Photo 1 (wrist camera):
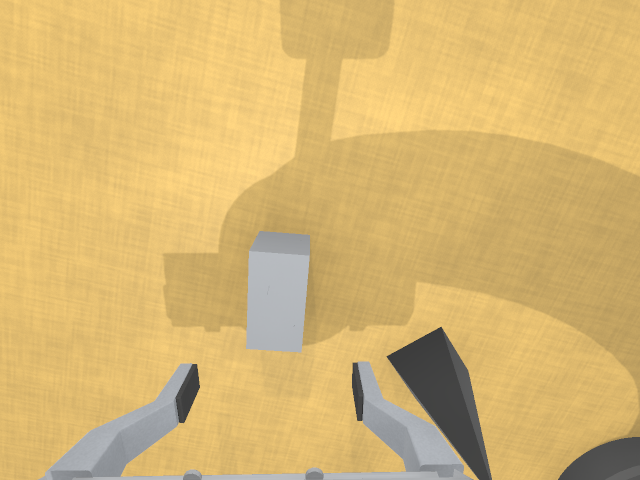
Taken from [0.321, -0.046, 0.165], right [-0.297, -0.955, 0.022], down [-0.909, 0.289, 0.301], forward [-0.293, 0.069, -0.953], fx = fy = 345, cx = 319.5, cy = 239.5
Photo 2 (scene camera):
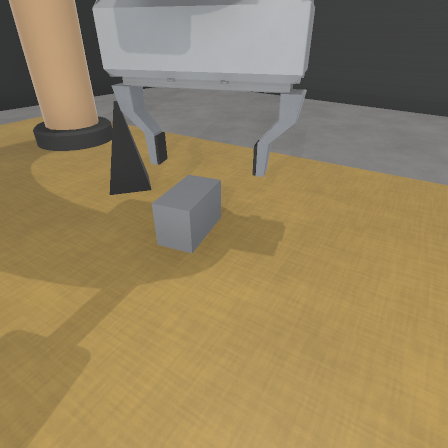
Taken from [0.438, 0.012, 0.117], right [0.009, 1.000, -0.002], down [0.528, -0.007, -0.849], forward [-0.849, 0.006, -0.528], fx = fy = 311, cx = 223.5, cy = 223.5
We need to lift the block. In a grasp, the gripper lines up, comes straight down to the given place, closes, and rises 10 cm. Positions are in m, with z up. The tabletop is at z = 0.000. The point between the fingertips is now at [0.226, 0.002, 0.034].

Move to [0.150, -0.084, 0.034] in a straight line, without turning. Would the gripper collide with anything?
Yes.
